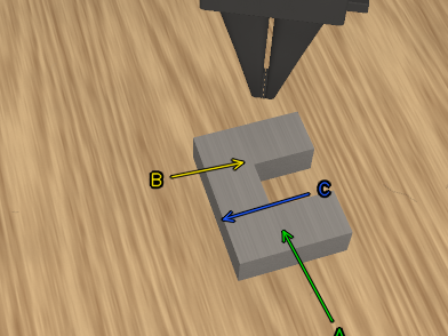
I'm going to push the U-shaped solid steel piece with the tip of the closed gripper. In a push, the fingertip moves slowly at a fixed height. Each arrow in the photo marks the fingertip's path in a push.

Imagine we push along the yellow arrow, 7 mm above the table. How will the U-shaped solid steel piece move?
It slides, and turns clockwise by about 30° (seen from above).
